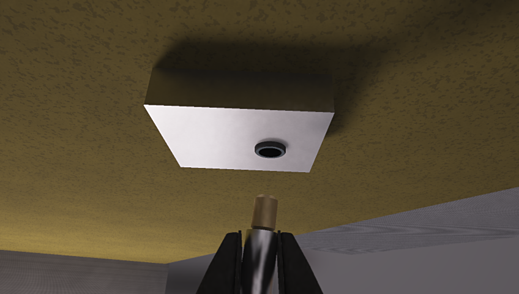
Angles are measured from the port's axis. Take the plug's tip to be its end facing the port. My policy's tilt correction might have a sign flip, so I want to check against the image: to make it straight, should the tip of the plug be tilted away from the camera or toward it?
The tip should be tilted away from the camera.
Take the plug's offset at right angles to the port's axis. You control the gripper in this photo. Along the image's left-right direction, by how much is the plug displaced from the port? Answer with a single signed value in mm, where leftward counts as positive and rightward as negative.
+0.8 mm
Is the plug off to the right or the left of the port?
It's off to the left.
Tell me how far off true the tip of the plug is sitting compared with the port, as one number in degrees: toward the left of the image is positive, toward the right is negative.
-5°
